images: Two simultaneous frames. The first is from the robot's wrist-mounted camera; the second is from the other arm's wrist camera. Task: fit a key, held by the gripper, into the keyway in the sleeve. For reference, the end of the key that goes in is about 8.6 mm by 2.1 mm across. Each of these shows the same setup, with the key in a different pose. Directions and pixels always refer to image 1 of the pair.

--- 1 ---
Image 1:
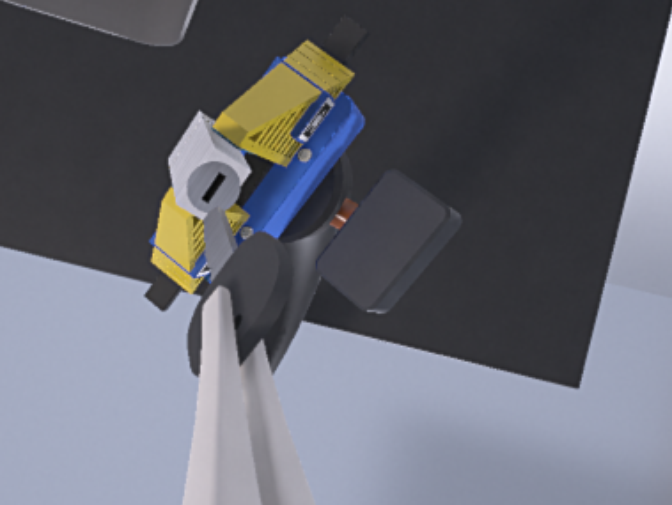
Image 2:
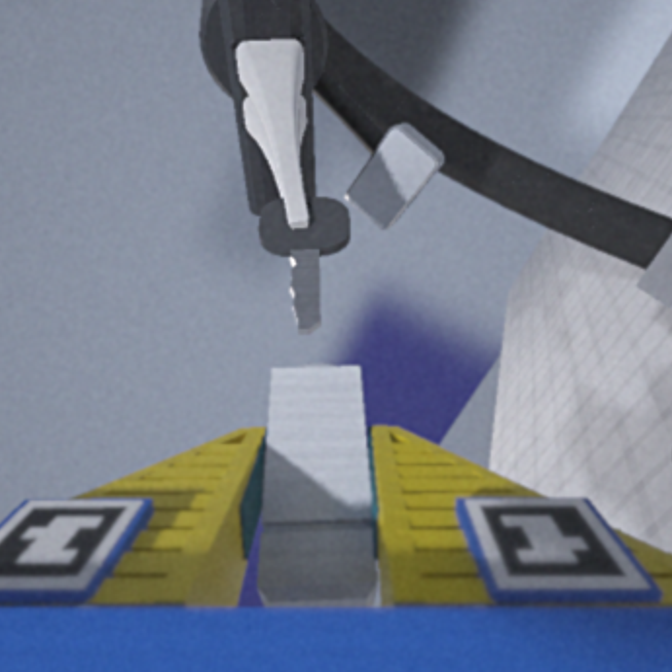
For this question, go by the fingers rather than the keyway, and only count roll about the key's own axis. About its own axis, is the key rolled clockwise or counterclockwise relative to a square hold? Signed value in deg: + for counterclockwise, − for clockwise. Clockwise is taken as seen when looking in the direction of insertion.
0
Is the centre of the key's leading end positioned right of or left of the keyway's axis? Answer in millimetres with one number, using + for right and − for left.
-3.4
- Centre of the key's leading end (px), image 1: (209, 218)
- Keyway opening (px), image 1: (213, 187)
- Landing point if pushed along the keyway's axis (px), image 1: (202, 194)

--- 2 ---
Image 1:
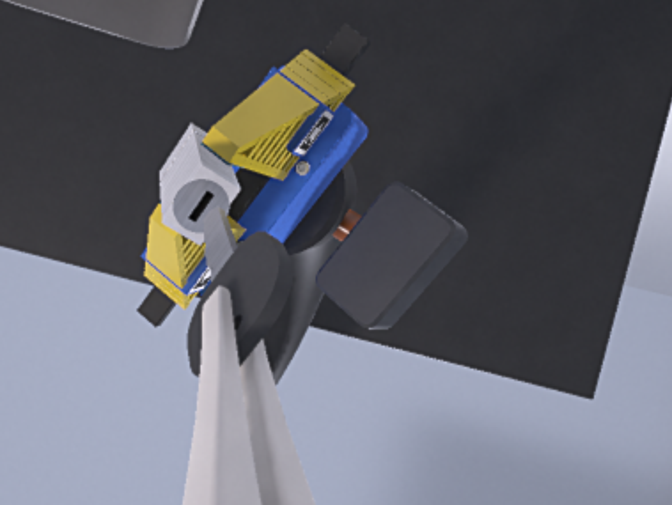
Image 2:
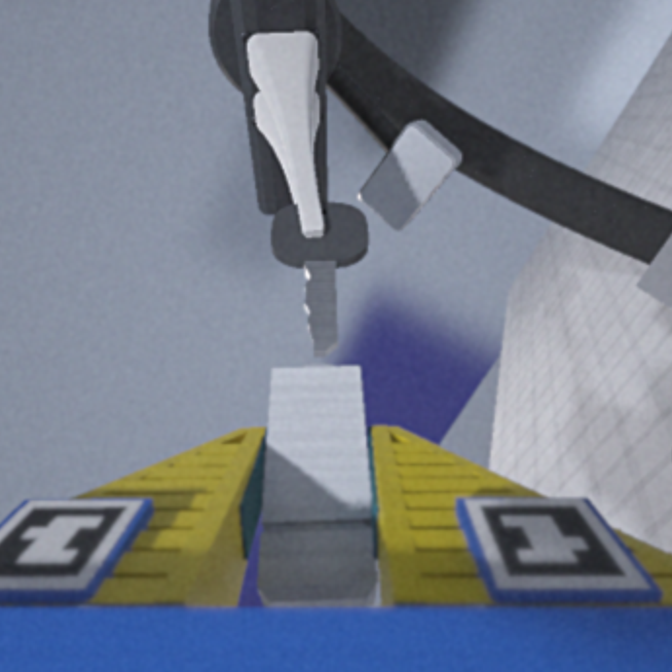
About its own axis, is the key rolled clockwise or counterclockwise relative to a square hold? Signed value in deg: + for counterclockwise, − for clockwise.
0
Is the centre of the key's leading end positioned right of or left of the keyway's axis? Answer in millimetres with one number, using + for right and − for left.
1.4
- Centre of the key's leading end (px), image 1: (209, 218)
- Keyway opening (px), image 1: (201, 206)
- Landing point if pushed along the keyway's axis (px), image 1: (207, 207)
